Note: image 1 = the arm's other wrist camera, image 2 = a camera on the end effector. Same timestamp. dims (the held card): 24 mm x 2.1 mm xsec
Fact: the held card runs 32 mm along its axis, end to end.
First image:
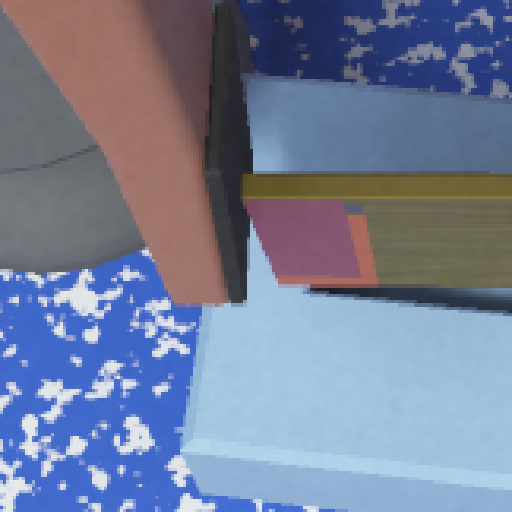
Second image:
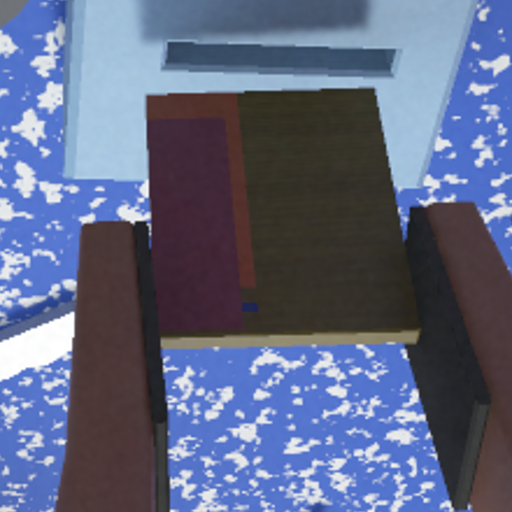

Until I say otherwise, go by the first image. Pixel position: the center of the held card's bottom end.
(404, 276)
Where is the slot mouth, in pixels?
(435, 288)
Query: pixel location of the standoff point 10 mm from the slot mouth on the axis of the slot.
(436, 254)
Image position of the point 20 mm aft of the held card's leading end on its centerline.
(397, 223)
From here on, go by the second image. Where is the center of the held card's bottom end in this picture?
(259, 96)
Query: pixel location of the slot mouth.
(281, 59)
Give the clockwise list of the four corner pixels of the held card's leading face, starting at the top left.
(145, 93), (374, 86), (372, 100), (145, 107)
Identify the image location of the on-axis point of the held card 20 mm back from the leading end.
(275, 240)
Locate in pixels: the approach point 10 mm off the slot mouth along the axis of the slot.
(292, 117)
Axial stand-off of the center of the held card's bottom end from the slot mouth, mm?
6 mm
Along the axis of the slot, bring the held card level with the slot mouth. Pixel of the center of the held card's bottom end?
(253, 65)
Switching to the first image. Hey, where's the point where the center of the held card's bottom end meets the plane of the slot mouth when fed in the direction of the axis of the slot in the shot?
(405, 294)
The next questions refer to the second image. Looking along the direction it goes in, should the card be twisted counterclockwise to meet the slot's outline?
No.
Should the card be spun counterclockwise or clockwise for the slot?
Clockwise
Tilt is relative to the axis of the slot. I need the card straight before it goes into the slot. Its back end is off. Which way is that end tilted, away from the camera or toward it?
Away from the camera.
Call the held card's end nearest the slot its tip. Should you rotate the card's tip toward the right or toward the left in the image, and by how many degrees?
Toward the left, 2.5°
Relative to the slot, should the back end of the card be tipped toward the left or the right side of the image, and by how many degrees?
Toward the right side, 2.5 degrees
